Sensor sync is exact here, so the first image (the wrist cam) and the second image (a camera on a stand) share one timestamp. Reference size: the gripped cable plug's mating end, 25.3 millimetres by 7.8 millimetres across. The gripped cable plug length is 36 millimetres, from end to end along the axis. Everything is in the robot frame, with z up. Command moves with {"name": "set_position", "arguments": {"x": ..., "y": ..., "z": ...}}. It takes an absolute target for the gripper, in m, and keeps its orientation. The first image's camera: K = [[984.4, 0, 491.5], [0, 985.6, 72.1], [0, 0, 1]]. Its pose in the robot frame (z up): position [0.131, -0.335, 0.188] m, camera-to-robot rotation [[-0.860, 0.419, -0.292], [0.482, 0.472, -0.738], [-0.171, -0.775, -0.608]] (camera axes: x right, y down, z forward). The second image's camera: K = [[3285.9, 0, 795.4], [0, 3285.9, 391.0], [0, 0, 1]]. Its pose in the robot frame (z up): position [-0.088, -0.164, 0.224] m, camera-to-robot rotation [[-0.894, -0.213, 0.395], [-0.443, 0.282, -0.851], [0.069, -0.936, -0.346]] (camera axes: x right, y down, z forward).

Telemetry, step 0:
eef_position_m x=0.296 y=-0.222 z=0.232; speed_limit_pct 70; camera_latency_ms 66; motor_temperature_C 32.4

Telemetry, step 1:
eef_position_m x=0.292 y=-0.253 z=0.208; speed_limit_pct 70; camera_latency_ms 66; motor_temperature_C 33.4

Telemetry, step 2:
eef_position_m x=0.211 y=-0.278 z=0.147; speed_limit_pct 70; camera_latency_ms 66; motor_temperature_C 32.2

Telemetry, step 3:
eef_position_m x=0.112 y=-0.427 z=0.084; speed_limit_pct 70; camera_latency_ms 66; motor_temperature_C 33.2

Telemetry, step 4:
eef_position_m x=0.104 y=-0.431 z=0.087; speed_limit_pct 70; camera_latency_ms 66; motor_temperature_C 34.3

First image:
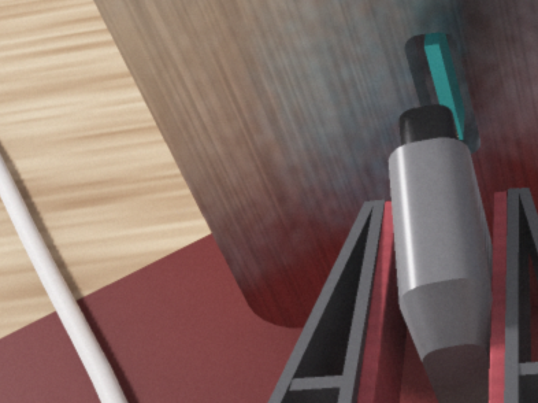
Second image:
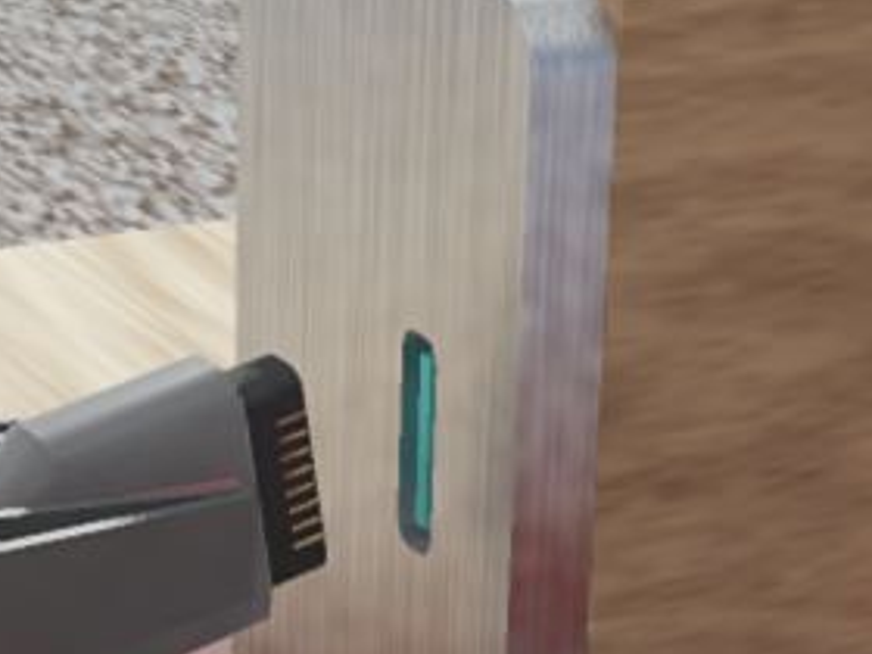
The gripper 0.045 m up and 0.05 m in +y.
{"name": "set_position", "arguments": {"x": 0.104, "y": -0.381, "z": 0.132}}

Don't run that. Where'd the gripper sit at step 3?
x=0.112 y=-0.427 z=0.084

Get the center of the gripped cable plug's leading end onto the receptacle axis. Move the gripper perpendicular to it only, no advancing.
{"name": "set_position", "arguments": {"x": 0.104, "y": -0.431, "z": 0.087}}
